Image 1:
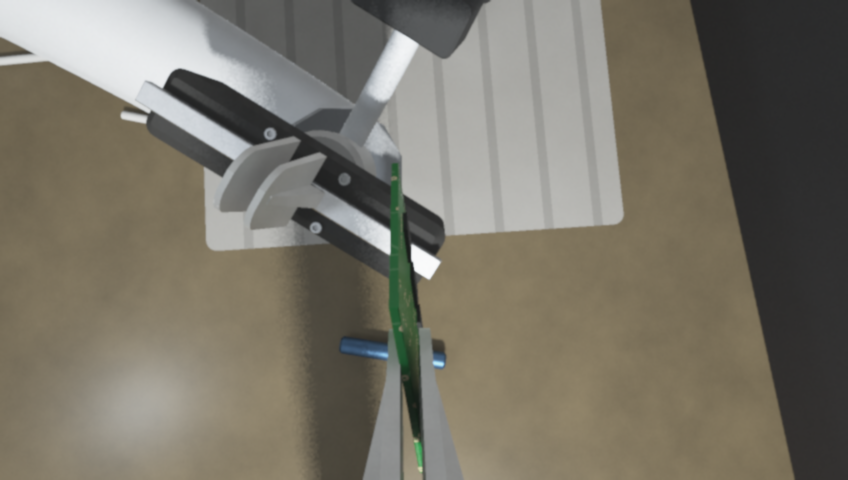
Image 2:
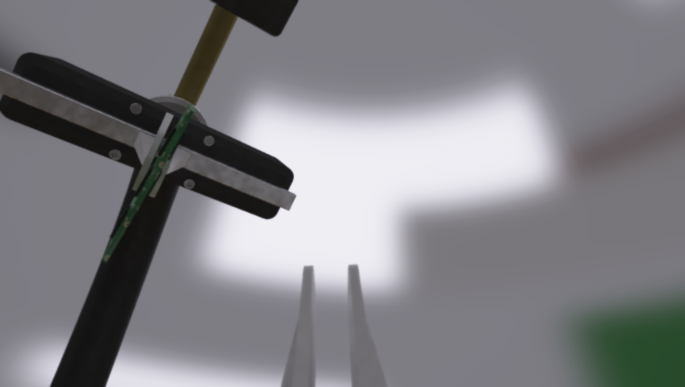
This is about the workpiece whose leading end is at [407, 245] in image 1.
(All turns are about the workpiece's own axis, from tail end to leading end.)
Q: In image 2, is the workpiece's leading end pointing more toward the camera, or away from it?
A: toward

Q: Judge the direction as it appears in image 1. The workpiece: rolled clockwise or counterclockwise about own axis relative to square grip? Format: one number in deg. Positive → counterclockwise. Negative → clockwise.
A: 5

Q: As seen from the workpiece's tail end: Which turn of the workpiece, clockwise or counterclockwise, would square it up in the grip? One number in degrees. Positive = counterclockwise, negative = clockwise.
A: -5
